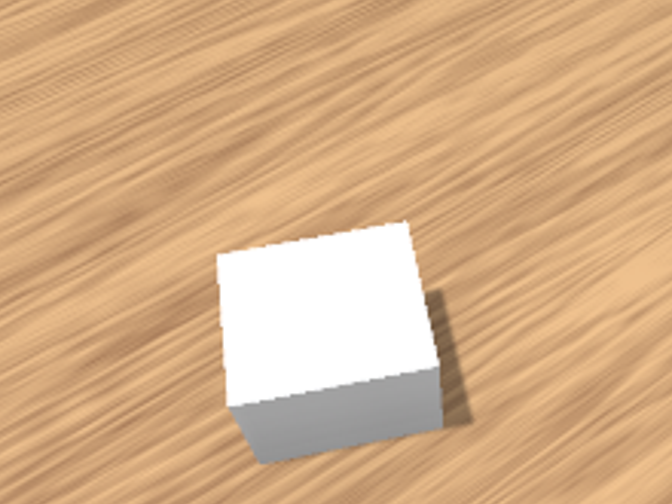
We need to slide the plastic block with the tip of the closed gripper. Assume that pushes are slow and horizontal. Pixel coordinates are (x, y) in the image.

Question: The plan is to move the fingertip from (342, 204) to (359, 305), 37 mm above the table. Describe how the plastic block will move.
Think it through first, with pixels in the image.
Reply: In the image, it goes mostly down.
The center of mass is at (332, 343). Projected to the push's height, it's at (326, 318).
The push's line passes right of the center of mass.
Pushing down, right of the center of mass, turns it clockwise.
Answer: It slides, and turns clockwise by about 20° (seen from above).
